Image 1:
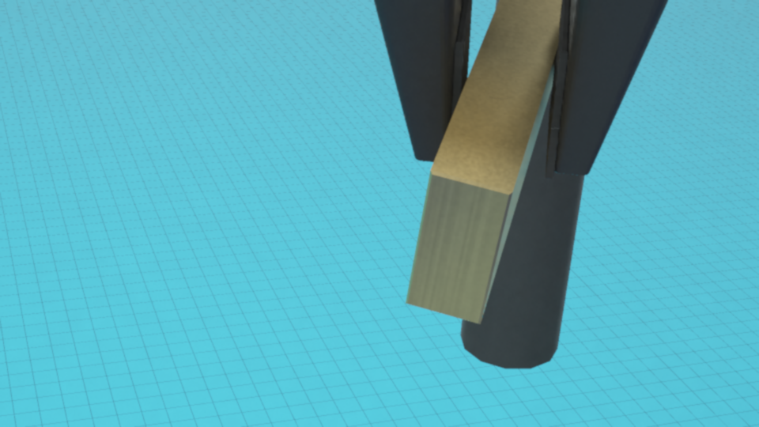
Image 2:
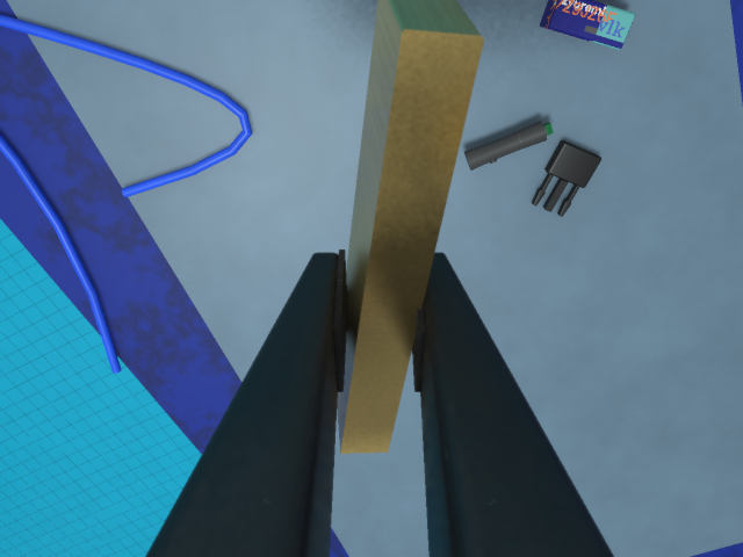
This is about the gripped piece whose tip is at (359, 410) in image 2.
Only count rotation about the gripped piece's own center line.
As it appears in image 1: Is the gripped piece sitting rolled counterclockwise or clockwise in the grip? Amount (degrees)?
Clockwise, 7°
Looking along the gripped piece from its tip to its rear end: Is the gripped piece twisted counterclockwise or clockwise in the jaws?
Clockwise
